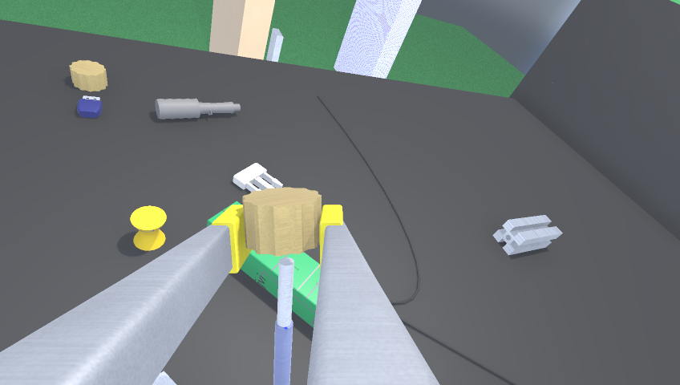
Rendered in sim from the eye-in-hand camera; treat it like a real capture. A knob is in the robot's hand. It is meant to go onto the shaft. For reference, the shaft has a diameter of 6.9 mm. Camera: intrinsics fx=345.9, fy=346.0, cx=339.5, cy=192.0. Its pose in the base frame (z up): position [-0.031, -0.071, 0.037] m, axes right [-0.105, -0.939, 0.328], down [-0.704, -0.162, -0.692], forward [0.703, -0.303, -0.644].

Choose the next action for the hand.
Tilt the knob's back end 4.2° to the right and 7.3° toward the viewer, pivoting on its leading end. Shift the knob 1 mm to the right and 11 mm away from the viewer. Then push it straight on.

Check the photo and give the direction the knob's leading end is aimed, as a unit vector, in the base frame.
[-0.52, -0.23, -0.83]

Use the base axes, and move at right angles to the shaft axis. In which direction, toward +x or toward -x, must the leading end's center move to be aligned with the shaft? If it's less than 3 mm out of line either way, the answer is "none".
+x
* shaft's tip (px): (286, 261)
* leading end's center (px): (284, 240)
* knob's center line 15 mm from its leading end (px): (282, 205)
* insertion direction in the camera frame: [-0.09, 0.93, 0.35]
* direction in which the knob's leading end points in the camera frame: [0.00, 0.97, 0.24]
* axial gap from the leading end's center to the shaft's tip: 17 mm
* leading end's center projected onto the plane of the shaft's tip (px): (282, 274)
